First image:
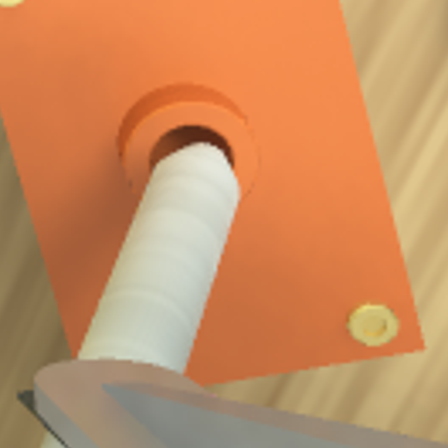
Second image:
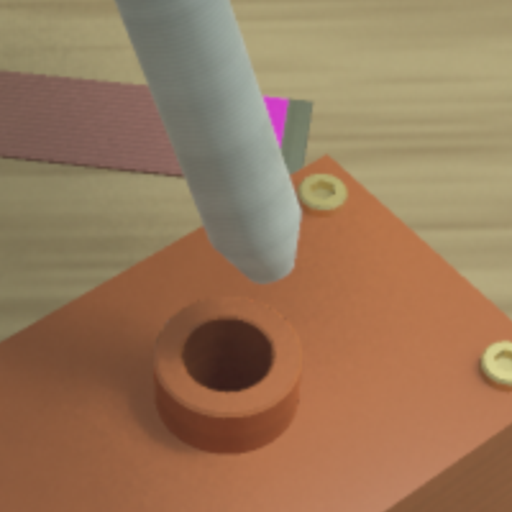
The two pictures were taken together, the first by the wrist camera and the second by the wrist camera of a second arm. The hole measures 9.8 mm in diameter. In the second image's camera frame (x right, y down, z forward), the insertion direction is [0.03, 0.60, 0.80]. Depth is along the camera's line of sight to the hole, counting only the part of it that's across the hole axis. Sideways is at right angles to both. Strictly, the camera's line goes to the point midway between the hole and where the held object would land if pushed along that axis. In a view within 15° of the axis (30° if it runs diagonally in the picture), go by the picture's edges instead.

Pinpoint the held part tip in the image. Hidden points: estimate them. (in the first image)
(204, 161)

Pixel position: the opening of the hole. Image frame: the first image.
(191, 162)

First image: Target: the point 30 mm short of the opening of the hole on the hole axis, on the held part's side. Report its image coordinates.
(232, 262)

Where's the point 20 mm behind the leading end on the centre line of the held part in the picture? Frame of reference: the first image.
(169, 257)

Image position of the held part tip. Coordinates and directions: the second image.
(270, 266)

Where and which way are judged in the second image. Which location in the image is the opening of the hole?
(227, 353)

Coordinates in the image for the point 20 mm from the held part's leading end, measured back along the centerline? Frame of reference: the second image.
(211, 107)

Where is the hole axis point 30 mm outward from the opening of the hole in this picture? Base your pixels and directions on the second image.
(231, 160)

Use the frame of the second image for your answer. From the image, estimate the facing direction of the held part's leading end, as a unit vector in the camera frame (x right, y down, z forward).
[0.32, 0.72, 0.62]

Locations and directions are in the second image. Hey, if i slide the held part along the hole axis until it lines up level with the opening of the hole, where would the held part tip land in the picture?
(266, 337)

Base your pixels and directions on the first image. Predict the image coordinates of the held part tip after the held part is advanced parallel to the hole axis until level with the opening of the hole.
(189, 127)

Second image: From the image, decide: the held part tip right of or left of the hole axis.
Right

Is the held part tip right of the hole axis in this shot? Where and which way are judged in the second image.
Yes

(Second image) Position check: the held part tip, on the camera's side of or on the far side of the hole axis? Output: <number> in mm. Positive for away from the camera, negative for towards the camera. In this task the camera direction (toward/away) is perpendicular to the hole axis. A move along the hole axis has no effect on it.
2.4

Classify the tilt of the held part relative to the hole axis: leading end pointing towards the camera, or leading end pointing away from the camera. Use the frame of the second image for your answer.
Towards

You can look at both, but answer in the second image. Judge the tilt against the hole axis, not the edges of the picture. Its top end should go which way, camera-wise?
Toward the camera.

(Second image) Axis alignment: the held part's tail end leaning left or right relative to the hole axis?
Left

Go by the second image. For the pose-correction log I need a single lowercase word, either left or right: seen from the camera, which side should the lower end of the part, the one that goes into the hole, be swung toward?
left

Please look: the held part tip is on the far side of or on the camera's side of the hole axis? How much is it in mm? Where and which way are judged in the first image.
4.5 mm to the camera's side

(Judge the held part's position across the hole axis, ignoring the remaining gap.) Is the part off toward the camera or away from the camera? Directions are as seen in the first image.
toward the camera
